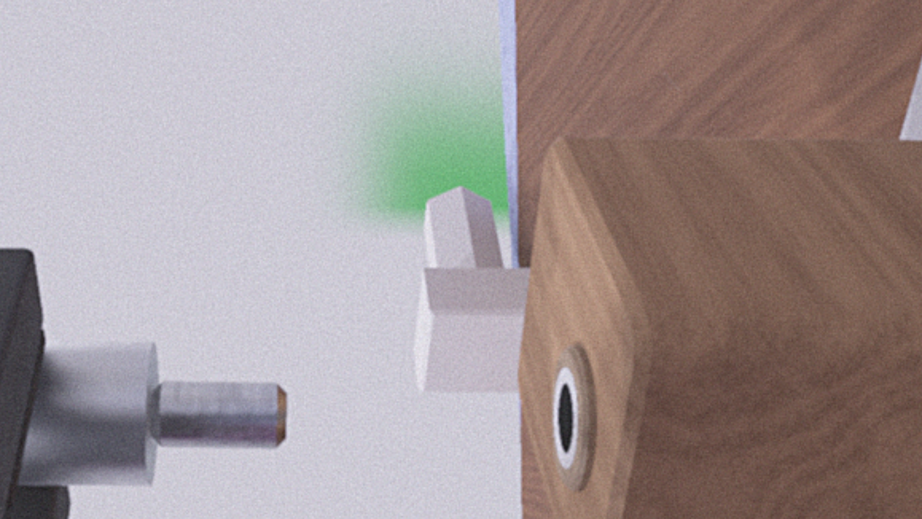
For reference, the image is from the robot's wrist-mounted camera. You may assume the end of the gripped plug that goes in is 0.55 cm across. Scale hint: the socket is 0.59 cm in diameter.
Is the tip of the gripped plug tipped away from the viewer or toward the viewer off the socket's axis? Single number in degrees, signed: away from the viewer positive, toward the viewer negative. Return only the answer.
-1
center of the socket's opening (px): (566,417)
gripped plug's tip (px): (286,416)
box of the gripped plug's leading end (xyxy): [286, 392, 287, 439]
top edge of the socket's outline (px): (565,382)
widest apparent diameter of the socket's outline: 71 px
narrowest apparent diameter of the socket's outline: 16 px
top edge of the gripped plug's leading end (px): (287,392)
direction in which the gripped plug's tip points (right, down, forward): [1.00, 0.02, 0.02]
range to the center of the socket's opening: 11.1 cm
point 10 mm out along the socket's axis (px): (445,417)
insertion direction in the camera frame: [1.00, 0.01, 0.03]

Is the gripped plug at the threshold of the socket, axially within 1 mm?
no
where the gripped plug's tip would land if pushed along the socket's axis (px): (565,416)
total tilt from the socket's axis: 1 degree
